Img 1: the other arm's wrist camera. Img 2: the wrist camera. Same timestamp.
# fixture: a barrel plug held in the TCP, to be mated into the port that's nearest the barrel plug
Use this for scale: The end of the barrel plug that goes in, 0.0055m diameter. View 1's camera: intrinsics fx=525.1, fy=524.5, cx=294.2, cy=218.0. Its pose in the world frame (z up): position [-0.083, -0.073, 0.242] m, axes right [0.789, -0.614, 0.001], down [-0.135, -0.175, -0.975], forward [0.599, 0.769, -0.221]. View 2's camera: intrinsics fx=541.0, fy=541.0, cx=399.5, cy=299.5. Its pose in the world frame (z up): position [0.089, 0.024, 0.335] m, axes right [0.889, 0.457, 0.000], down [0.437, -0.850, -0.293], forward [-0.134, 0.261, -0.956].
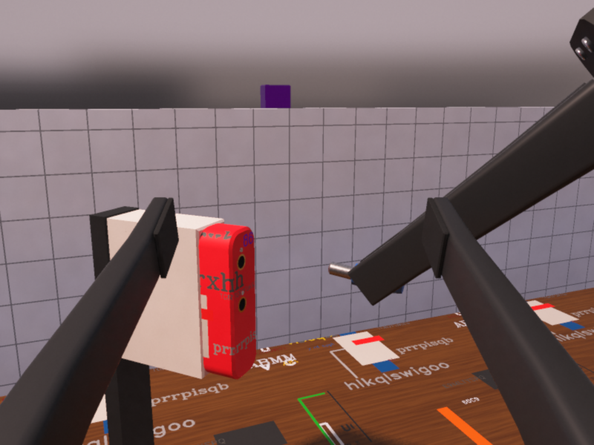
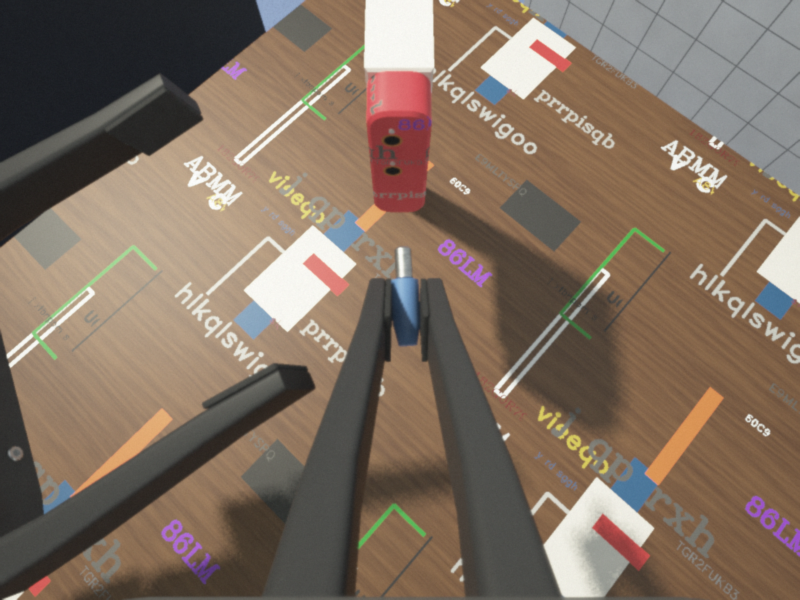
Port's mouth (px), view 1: (241, 262)
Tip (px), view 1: (329, 267)
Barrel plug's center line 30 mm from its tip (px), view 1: (399, 285)
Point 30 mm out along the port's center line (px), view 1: (302, 271)
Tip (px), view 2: (402, 247)
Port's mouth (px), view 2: (392, 140)
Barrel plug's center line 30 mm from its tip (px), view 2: (407, 340)
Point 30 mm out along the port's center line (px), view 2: (391, 219)
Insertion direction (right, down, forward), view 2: [0.00, -0.96, 0.29]
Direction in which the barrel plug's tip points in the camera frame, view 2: [-0.05, -0.99, 0.16]
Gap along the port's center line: 41.0 mm
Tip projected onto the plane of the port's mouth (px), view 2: (402, 137)
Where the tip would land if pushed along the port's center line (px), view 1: (245, 255)

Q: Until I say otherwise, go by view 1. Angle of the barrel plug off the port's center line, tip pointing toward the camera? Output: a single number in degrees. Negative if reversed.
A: 5

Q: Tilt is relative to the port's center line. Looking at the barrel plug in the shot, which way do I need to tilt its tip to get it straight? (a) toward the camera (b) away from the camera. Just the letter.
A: b

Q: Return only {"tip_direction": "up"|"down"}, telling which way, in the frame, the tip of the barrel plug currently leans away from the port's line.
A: {"tip_direction": "up"}

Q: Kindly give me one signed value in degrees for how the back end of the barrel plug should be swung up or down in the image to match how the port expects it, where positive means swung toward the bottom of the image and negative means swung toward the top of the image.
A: -6°

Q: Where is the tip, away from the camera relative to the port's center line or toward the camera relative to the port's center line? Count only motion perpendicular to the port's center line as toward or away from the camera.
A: Away

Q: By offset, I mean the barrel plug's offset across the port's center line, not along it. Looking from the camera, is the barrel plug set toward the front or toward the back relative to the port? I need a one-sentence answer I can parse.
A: It is set toward the back.

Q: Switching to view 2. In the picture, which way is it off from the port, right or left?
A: right

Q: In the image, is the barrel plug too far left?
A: No
